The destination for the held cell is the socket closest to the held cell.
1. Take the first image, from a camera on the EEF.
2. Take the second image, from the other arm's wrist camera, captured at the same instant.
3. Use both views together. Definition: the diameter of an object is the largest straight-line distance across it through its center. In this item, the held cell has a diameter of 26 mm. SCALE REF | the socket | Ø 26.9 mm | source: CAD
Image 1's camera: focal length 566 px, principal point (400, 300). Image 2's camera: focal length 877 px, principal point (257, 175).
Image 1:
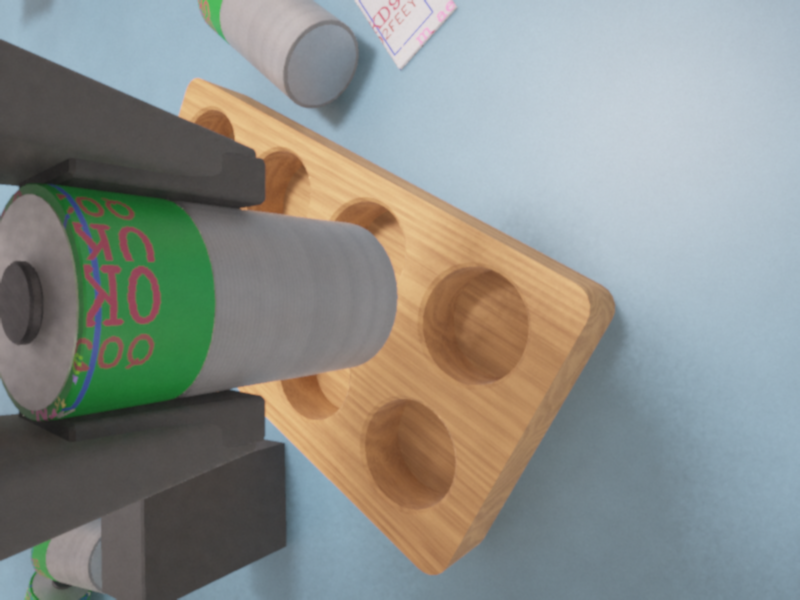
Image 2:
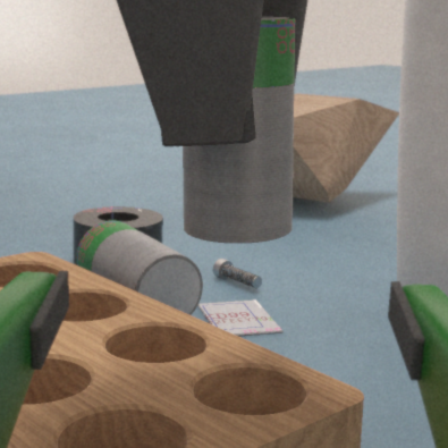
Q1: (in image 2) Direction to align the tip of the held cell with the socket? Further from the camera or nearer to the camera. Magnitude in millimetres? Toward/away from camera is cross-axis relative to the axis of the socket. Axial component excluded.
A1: nearer, 8.4 mm
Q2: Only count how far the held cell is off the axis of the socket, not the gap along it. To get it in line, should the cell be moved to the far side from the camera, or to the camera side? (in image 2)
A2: To the camera side, 8.4 mm.
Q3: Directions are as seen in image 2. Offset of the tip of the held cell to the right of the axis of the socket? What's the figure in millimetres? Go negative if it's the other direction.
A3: -4.3
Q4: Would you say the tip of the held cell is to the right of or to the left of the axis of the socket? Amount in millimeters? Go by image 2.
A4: left, 4.3 mm
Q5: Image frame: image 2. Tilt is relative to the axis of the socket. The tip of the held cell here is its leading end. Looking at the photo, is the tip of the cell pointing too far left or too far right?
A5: It's pointing too far right.
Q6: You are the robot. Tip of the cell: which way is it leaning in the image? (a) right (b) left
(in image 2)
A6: a
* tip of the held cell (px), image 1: (341, 295)
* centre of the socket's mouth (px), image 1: (470, 325)
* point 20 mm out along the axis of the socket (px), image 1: (422, 330)
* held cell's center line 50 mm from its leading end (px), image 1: (27, 302)
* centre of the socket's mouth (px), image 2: (249, 387)
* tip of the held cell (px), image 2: (237, 229)
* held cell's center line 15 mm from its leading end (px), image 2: (238, 168)
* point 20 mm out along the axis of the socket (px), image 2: (253, 307)
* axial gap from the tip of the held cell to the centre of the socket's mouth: 36.4 mm
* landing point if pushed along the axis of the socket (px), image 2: (232, 371)
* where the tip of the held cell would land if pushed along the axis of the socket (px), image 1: (445, 295)
